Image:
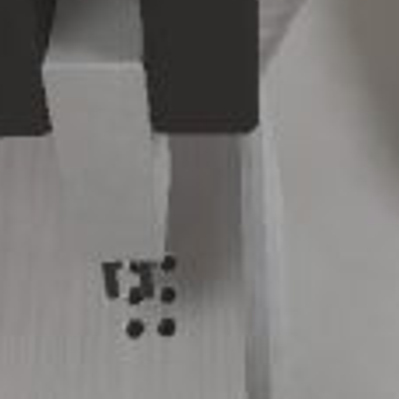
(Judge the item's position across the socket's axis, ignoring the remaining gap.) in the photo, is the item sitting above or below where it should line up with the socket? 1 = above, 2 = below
1
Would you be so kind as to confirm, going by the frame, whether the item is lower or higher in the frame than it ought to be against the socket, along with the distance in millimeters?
Higher, 0.9 mm
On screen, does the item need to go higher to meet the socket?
No
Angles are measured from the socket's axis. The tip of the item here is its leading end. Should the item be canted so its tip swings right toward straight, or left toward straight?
Right
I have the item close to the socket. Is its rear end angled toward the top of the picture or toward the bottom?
Top
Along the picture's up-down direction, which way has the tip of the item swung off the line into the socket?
Downward
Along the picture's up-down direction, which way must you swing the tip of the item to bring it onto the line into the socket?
Upward
